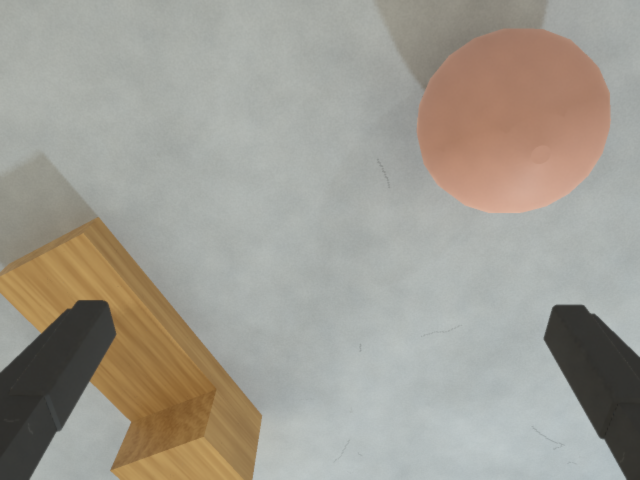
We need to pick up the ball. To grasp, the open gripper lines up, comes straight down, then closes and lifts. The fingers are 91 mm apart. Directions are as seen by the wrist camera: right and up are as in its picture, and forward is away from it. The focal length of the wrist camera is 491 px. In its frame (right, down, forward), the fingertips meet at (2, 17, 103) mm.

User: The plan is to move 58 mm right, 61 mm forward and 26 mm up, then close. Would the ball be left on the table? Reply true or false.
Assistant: true

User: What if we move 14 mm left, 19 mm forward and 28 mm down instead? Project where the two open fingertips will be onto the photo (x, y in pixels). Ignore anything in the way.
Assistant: (88, 418) and (454, 423)

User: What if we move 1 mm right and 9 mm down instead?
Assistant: (117, 358) and (551, 363)

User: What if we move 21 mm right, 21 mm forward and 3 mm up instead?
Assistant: (229, 293) and (588, 297)

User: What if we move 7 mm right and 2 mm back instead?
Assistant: (142, 319) and (584, 323)
